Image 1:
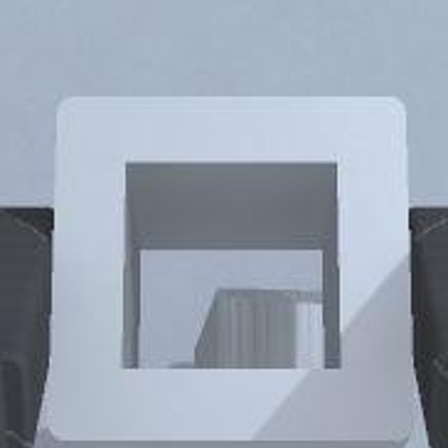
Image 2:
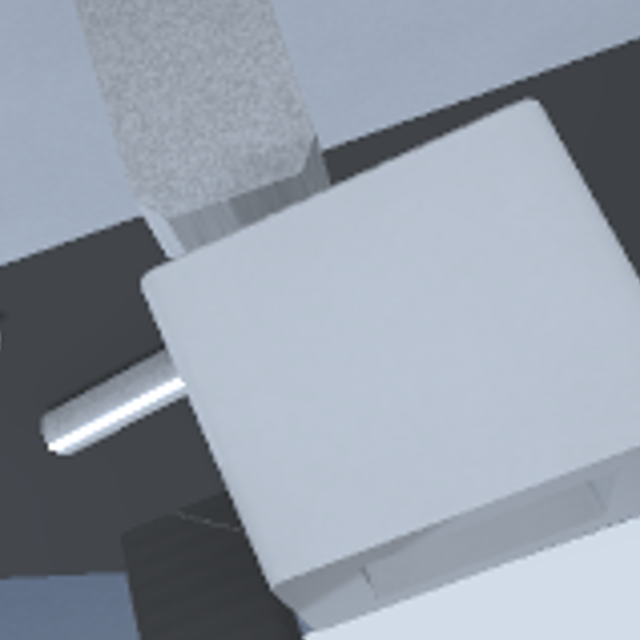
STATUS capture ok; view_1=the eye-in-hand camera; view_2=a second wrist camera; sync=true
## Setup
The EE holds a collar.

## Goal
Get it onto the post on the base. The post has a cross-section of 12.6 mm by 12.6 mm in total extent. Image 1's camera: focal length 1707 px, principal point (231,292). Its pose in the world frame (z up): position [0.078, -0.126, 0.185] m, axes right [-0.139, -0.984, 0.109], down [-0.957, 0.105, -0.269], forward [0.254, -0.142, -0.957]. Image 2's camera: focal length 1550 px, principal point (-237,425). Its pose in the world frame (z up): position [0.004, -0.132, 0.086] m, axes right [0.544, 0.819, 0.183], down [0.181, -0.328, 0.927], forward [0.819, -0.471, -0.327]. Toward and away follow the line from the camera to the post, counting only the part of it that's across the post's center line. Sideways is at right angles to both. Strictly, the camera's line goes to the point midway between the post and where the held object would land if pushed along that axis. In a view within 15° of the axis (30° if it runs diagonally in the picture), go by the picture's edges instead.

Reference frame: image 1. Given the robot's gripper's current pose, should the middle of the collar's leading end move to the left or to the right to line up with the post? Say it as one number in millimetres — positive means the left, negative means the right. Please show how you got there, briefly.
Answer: Leading end at (231,338), post at (291,354)
Gap along the axis ≈ 4.8 mm
Pushed straight on, it lands at (225,352)
Its miss has a component of 60.1 px to the left
Scale that way ≈ 11.6 px/mm
Offset = 60.1 / 11.6 = 5.2 mm
So: -5.2
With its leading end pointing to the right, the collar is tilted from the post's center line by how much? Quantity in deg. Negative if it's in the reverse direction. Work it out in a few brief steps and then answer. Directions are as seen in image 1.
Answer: Leading end at (231,338)
20 mm back along its center line: (231,270)
If it were straight, that would be at (261,270)
The difference has a component of 26.8 px to the left
At about 13.86 px/mm, that's 26.8 / 13.86 = 1.9 mm
Its back end leans asin(1.9 / 20) = 5° that way, so its leading end points to the right
So: +5
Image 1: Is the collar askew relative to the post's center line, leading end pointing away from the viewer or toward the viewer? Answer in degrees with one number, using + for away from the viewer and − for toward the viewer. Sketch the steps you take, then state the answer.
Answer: Leading end at (231,338)
20 mm back along its center line: (231,270)
If it were straight, that would be at (261,270)
The difference has a component of 13.4 px toward the viewer
At about 13.25 px/mm, that's 13.4 / 13.25 = 1.0 mm
Its back end leans asin(1.0 / 20) = 3° that way, so its leading end points away from the viewer
So: +3
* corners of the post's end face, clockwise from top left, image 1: (238,301), (343,304), (345,408), (238,406)
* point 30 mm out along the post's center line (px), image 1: (353,253)
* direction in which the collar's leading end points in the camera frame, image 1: [0.00, 0.27, 0.96]
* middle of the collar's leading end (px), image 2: (346,252)
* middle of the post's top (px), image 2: (243,219)
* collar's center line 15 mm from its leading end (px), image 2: (442,447)
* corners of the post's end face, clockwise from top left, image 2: (167,220), (301,172), (316,219), (191,262)
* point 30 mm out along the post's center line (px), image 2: (374,627)
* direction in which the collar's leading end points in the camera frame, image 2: [-0.28, -0.89, 0.36]
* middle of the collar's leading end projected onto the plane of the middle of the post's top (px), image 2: (325,191)
